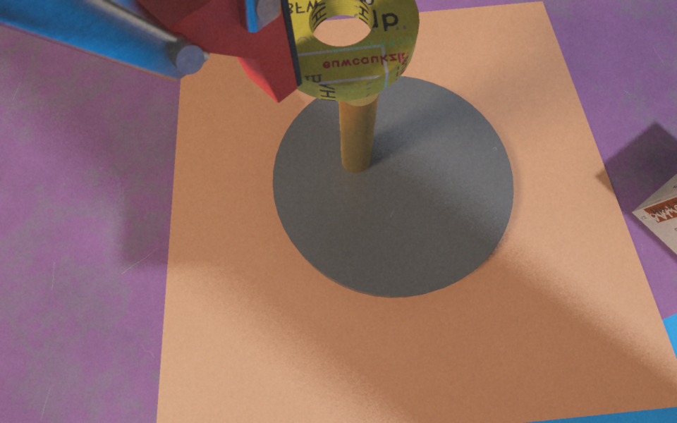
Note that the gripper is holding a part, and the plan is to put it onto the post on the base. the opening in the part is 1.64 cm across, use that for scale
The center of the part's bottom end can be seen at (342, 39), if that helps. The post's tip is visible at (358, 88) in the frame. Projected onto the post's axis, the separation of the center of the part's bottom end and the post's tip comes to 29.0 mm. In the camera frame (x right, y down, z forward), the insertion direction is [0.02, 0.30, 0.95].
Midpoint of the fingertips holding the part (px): (343, 27)
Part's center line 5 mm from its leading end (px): (341, 23)
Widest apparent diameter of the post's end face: 42 px
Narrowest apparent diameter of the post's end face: 34 px
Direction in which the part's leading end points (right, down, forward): [0.04, 0.27, 0.96]
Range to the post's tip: 12.5 cm
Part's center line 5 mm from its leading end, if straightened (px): (341, 23)
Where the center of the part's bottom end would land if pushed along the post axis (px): (344, 106)
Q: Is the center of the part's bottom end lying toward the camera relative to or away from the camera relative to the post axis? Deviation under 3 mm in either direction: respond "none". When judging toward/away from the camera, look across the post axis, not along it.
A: Toward
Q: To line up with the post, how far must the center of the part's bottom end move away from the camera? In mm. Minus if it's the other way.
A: 7.5
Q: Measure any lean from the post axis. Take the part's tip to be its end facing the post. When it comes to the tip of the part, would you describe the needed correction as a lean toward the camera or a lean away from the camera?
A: Toward
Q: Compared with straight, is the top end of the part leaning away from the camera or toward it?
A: Toward
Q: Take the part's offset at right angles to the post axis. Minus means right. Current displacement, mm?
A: 5.2 mm
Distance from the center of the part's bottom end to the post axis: 9.2 mm
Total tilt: 2.0°
